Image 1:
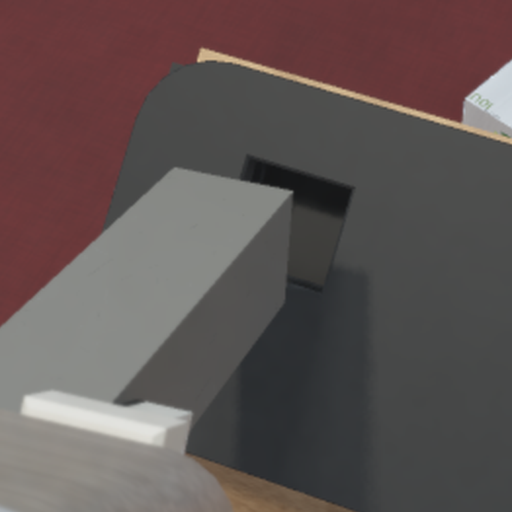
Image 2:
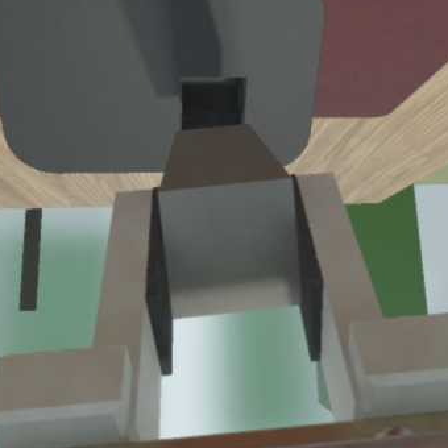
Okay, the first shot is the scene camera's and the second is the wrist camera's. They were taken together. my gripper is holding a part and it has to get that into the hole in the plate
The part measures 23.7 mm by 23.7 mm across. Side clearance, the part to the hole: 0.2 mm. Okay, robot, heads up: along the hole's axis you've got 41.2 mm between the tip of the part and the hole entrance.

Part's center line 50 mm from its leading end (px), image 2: (222, 198)
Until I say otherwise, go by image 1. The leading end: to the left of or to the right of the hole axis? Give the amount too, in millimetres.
Left, 0.1 mm
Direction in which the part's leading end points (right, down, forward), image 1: [0.27, -0.36, 0.89]
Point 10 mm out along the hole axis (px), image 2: (213, 119)
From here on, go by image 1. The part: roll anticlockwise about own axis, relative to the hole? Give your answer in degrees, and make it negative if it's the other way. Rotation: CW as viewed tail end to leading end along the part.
6
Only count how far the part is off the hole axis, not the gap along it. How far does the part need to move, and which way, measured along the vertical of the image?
2.0 mm toward the top
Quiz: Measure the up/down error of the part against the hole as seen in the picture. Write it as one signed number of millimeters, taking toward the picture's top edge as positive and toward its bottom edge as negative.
-2.0 mm
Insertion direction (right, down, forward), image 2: [-0.06, -0.54, 0.84]
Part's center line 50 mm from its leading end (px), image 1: (117, 360)
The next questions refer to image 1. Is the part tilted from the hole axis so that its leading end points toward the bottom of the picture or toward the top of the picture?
Up
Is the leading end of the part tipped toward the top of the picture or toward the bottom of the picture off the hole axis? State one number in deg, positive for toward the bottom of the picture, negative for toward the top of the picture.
-24
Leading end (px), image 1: (229, 235)
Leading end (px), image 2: (216, 163)
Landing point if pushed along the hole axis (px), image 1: (283, 235)
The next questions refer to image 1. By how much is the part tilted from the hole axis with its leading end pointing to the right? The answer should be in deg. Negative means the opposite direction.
6
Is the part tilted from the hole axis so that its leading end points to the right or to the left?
Right
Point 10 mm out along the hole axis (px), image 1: (272, 226)
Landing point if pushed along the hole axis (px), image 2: (211, 102)
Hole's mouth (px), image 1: (283, 226)
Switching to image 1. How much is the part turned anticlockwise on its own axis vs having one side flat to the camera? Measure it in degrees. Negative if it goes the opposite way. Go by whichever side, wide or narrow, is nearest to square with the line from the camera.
34
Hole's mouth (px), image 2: (212, 106)
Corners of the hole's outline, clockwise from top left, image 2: (181, 78), (245, 78), (242, 133), (181, 133)
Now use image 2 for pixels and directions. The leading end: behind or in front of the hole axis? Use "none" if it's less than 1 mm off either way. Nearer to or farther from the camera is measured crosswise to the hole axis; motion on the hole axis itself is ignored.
In front
